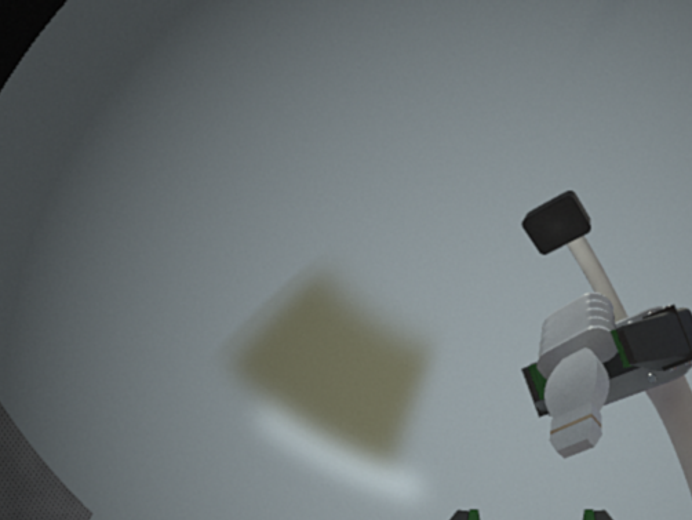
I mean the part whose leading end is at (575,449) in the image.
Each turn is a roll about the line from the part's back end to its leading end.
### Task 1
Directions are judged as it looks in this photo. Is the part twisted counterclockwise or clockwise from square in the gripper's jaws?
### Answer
counterclockwise
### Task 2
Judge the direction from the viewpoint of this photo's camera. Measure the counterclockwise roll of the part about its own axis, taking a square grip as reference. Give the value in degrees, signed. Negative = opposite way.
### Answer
5
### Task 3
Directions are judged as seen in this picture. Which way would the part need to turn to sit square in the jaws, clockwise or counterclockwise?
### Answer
clockwise
